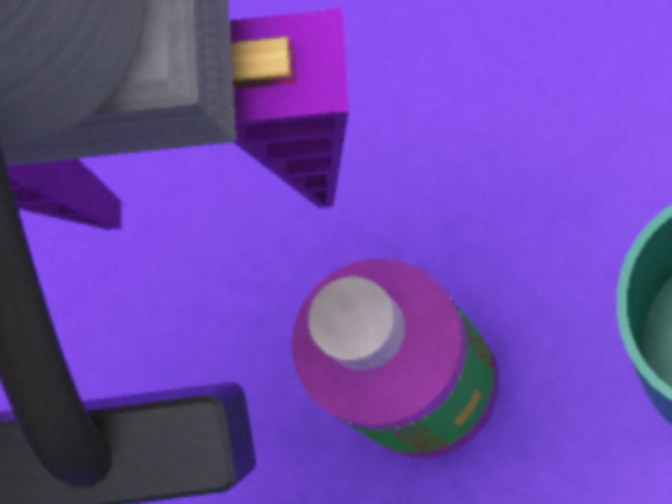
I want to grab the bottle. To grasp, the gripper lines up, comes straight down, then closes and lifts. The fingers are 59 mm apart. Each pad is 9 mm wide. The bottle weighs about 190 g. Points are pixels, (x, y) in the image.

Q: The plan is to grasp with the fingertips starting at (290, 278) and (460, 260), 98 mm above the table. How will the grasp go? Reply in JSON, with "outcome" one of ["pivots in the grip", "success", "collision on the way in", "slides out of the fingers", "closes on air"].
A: {"outcome": "slides out of the fingers"}
